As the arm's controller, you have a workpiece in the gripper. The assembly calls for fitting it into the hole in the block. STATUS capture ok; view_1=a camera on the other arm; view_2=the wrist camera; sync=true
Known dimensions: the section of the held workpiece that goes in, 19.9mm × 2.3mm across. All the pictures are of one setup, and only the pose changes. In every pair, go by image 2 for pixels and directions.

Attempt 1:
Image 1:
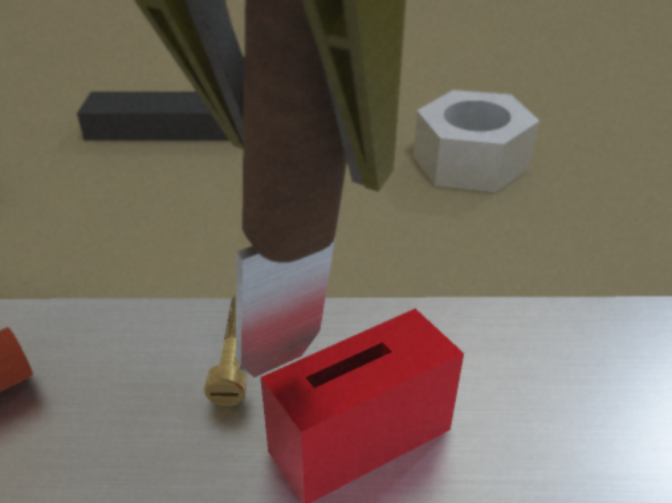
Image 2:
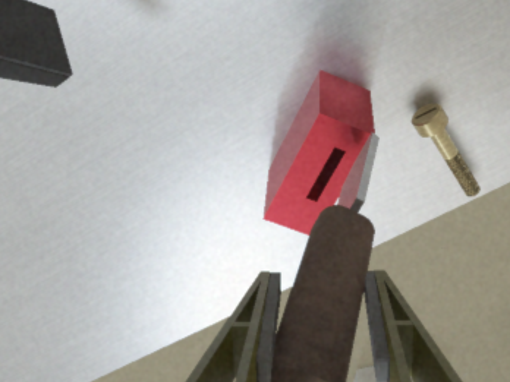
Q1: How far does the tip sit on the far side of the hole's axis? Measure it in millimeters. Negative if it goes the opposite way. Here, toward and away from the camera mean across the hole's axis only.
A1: -12
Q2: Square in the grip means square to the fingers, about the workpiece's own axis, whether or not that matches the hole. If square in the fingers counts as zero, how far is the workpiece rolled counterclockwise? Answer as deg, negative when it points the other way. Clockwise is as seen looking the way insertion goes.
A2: -25
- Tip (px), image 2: (364, 149)
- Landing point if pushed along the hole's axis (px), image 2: (363, 141)

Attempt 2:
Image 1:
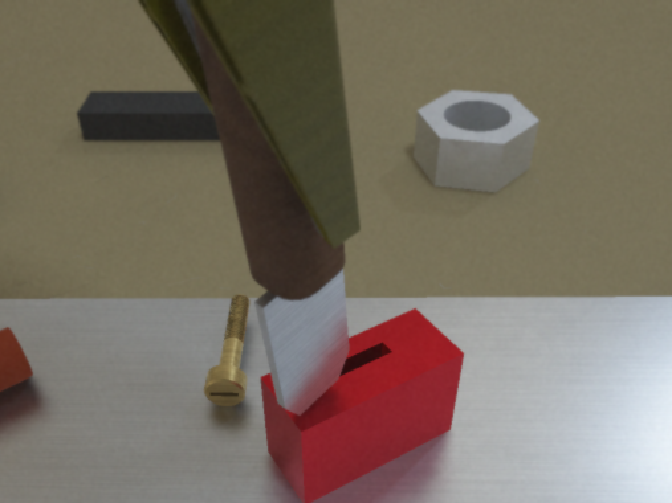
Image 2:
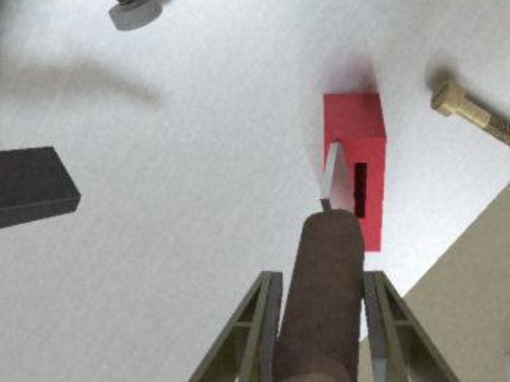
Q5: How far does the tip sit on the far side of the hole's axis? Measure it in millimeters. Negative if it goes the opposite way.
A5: -12
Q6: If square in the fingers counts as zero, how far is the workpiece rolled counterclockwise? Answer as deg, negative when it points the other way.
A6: 15
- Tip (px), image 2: (344, 162)
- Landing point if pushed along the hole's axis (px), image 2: (344, 160)

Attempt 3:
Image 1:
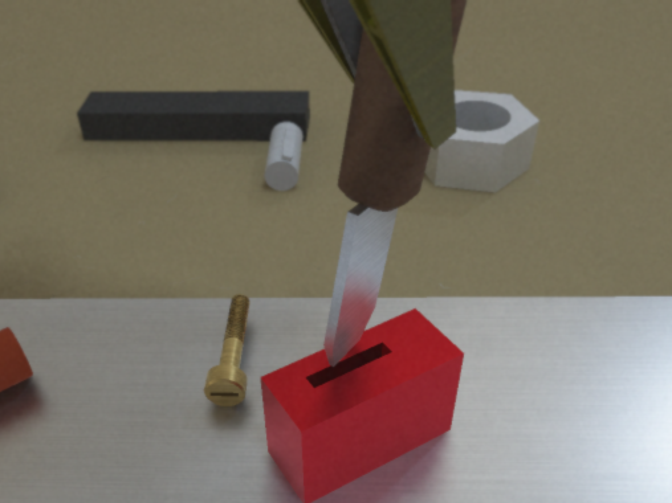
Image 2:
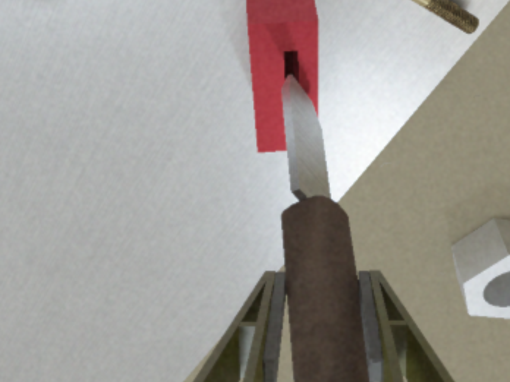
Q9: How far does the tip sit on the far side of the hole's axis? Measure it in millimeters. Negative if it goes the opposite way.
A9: 0
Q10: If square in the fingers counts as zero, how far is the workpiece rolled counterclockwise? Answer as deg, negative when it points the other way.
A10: 25
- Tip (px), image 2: (300, 88)
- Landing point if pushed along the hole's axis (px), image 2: (299, 83)

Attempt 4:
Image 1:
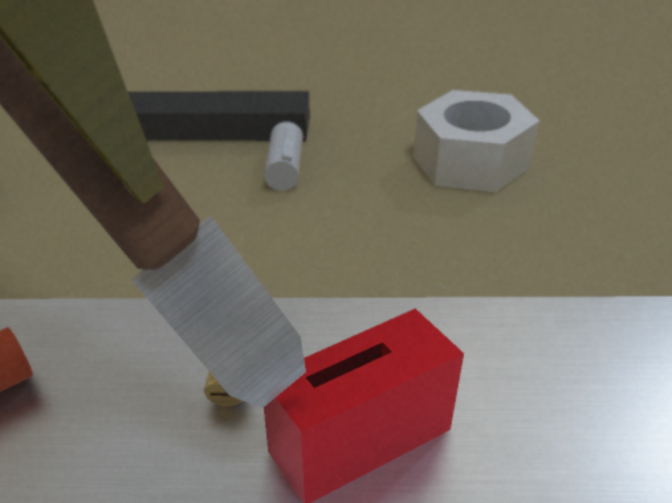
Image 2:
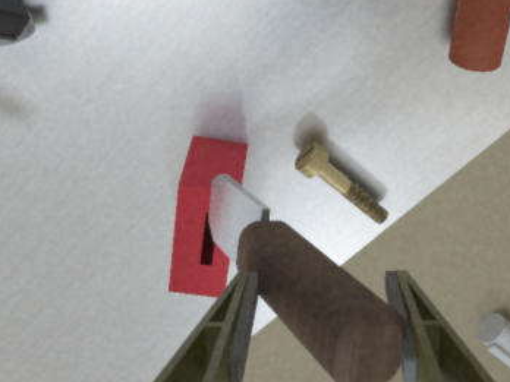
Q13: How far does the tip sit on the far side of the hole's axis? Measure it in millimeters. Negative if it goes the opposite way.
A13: -18
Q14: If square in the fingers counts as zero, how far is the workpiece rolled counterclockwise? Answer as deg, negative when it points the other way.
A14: -8
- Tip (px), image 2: (212, 199)
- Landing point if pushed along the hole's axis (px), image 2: (213, 194)

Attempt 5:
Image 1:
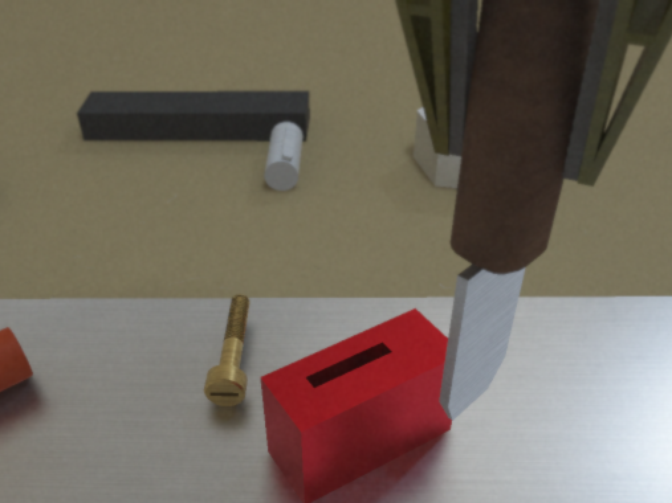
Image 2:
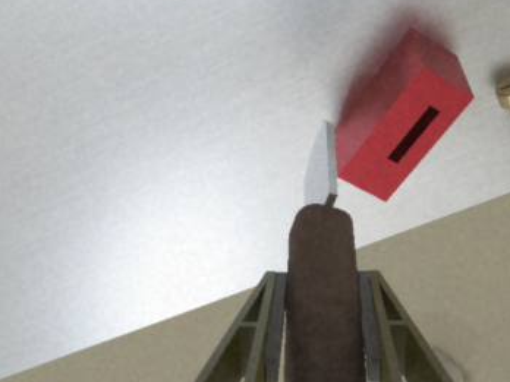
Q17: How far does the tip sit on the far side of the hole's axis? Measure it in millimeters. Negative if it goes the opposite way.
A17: -4
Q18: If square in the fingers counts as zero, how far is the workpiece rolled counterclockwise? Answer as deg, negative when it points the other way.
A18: -19
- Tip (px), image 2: (318, 137)
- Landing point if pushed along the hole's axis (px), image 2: (318, 135)

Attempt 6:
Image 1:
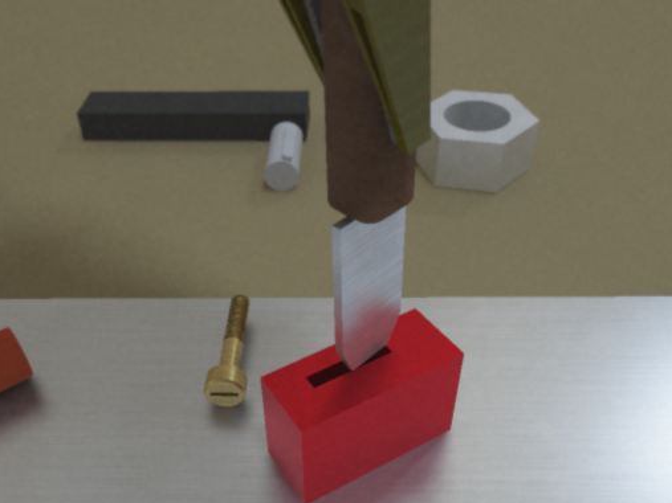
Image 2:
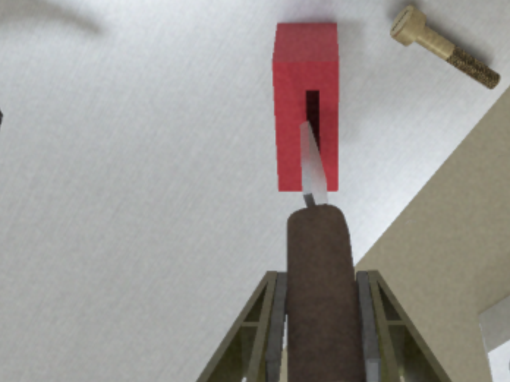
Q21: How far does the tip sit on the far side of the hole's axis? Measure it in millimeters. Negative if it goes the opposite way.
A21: 5
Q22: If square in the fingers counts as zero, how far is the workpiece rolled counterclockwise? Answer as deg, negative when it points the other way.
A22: 15
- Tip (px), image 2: (312, 138)
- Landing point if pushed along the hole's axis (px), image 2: (312, 138)
